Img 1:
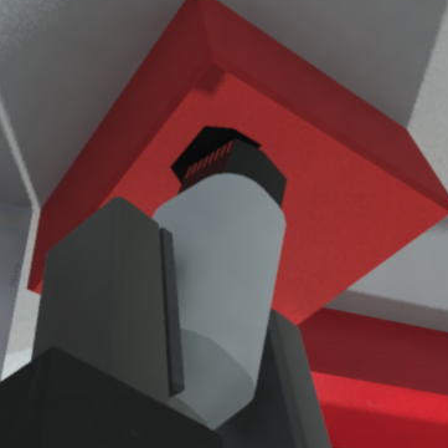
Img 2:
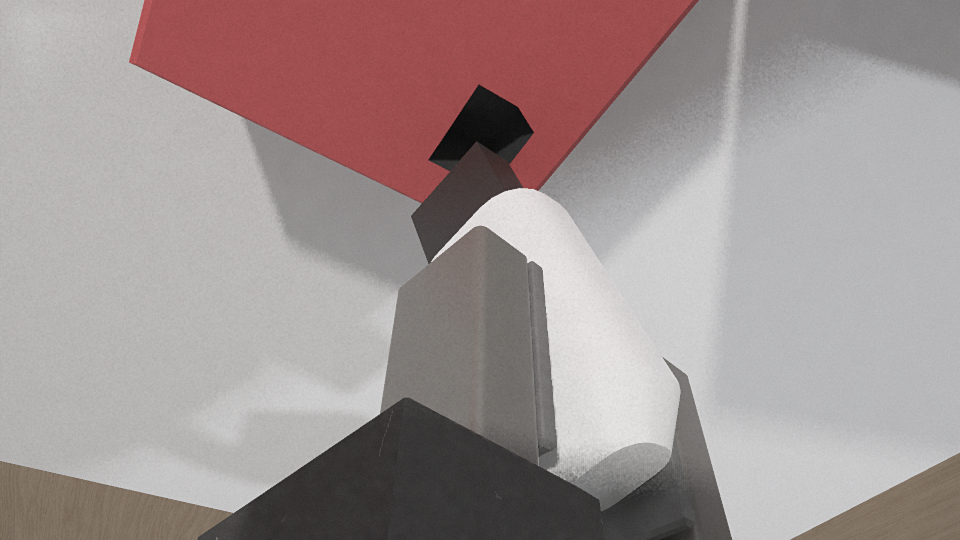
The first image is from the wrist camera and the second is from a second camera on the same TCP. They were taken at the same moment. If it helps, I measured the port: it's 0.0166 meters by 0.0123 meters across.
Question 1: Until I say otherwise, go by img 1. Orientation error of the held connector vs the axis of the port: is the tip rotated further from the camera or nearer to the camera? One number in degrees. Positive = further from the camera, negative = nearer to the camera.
6
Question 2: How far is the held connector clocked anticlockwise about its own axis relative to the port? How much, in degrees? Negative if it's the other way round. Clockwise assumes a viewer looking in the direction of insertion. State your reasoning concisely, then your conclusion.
Across its tip, its midline runs from (211, 153) to (251, 197)
Matched to the port, that would run from (206, 156) to (255, 194)
So it's rolled about 12° clockwise
=> -12
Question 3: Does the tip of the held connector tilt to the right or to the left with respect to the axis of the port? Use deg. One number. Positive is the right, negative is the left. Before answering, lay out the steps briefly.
Tip at (231, 175)
30 mm back along its center line: (193, 292)
If it were straight, that would be at (258, 301)
The difference has a component of 61.6 px to the left
At about 6.93 px/mm, that's 61.6 / 6.93 = 8.9 mm
Its tail end leans asin(8.9 / 30) = 17° that way, so its tip points to the right
=> 17
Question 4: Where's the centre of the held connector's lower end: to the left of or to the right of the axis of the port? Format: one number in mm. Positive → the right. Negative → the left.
3.2
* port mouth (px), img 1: (211, 160)
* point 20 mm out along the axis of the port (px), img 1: (223, 227)
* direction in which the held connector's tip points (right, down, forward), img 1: [0.33, -0.64, 0.69]
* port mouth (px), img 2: (484, 141)
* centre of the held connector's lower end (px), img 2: (469, 194)
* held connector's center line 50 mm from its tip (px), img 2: (604, 468)
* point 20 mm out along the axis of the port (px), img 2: (482, 216)
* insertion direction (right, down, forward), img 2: [0.01, -0.69, 0.73]
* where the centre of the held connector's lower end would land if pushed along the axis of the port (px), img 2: (470, 160)
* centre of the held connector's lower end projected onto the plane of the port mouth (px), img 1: (224, 145)
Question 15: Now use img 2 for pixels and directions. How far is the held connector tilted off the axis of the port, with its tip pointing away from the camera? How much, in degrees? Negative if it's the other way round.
0
